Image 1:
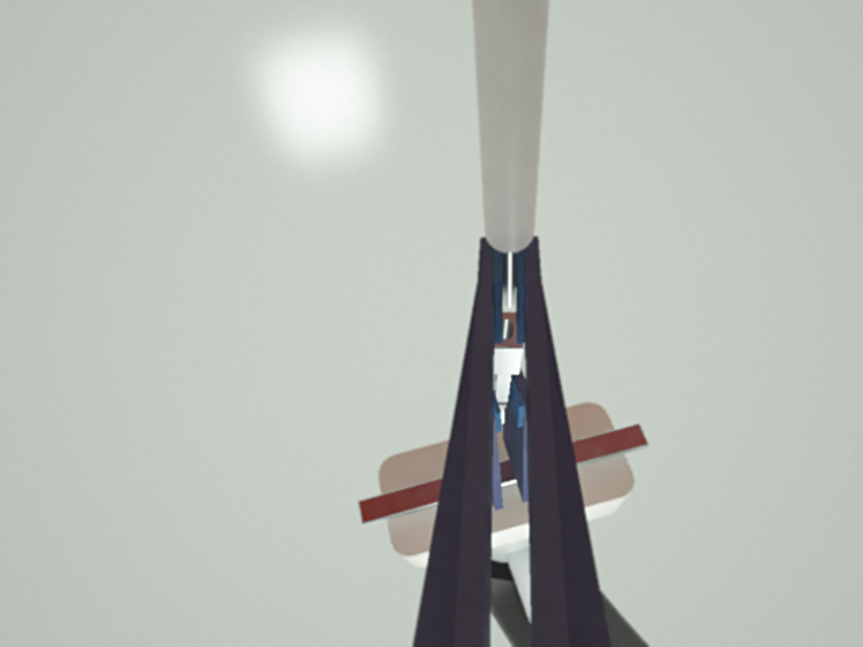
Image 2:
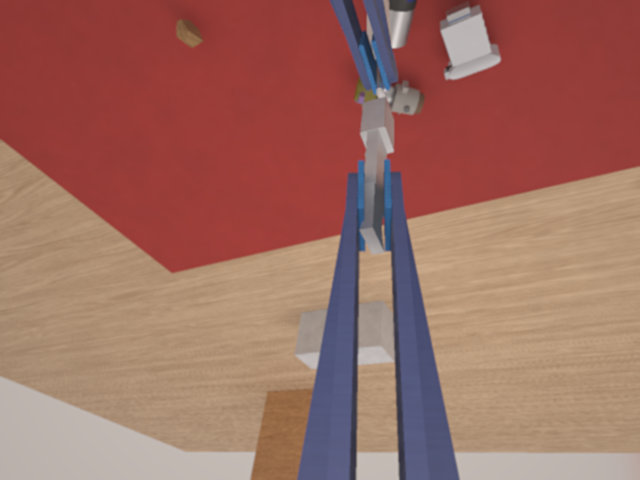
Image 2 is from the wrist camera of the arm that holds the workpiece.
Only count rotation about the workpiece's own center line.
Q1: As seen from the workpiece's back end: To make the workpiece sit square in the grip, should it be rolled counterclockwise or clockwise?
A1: Clockwise
